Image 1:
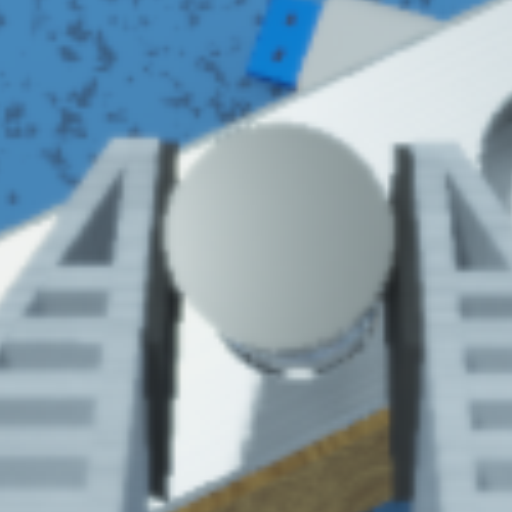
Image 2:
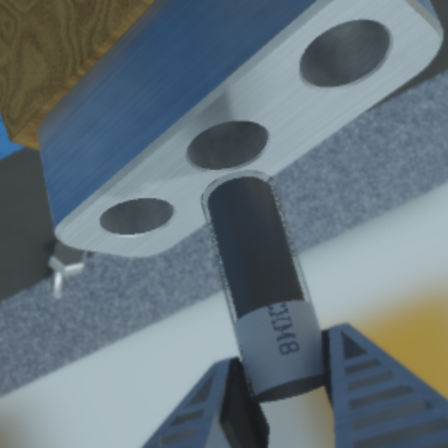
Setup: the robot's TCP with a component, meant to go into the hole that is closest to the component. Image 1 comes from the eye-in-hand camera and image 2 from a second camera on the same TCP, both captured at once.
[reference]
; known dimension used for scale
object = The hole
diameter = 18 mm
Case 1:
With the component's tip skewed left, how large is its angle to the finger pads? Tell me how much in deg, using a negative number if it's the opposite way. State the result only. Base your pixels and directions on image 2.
2
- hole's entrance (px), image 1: x=295, y=292
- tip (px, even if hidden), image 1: x=298, y=290
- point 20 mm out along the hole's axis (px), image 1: x=289, y=278
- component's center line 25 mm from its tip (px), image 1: x=291, y=271
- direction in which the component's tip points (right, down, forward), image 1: [0.01, 0.19, 0.98]
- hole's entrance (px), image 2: x=228, y=148
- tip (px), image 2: x=237, y=189
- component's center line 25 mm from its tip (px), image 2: x=267, y=297
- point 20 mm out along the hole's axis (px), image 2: x=252, y=228
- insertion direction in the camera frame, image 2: [-0.28, -0.91, 0.31]
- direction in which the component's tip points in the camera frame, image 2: [-0.27, -0.91, 0.31]
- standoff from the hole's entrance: 10.6 mm
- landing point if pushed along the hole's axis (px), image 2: x=225, y=148
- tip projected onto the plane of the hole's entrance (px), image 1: x=300, y=297
